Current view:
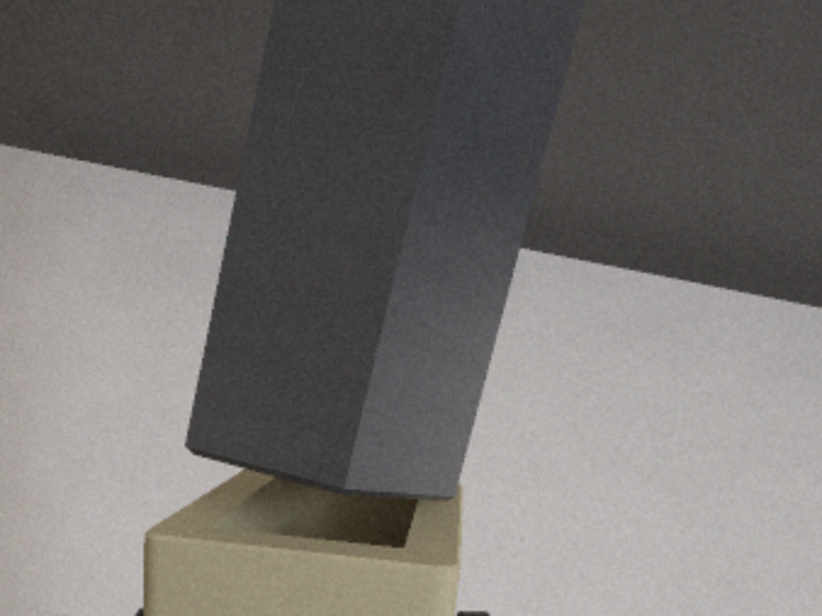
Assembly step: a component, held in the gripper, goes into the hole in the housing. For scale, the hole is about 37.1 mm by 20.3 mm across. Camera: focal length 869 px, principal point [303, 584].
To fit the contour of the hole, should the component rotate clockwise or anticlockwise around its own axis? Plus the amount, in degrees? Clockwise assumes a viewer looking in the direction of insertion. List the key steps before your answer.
Across its leading end, its midline runs from [271, 463] to [401, 498]
Matched to the hole, that would run from [264, 463] to [405, 497]
So it's rolled about 18° clockwise
So: Anticlockwise, 18°
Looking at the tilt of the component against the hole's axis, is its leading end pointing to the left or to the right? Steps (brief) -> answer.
Leading end at [334, 480]
30 mm back along its center line: [397, 211]
If it were straight, that would be at [356, 198]
The difference has a component of 43.1 px to the right
At about 9.32 px/mm, that's 43.1 / 9.32 = 4.6 mm
Its back end leans asin(4.6 / 30) = 9° that way, so its leading end points to the left
So: Left
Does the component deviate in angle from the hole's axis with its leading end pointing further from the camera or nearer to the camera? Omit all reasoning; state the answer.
Nearer
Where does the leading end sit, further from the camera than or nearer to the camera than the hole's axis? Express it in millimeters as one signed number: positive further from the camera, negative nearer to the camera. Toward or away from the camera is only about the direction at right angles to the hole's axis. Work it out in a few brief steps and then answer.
Leading end at [334, 480], hole at [332, 503]
Gap along the axis ≈ 3.7 mm
Pushed straight in, it lands at [331, 511]
Its miss has a component of 8.6 px nearer to the camera
Scale that way ≈ 1.73 px/mm
Offset = 8.6 / 1.73 = 5.0 mm
So: -5.0
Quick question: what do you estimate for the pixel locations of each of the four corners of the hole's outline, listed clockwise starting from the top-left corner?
[209, 527], [281, 471], [422, 485], [404, 548]
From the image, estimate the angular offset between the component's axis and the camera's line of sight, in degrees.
86°
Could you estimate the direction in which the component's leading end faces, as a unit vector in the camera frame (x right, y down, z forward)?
[-0.22, 0.96, 0.18]
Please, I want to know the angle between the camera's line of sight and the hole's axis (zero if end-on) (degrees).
78°
